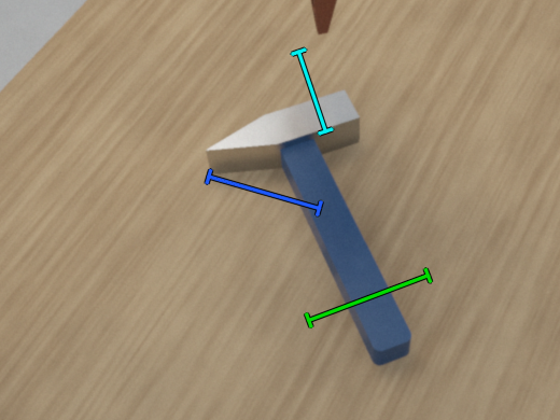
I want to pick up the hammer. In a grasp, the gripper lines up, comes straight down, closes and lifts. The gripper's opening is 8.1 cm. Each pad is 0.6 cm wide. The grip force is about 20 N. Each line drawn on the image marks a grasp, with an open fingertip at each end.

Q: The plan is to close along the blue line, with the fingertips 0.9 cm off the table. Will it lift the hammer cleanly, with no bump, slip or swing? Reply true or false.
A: false
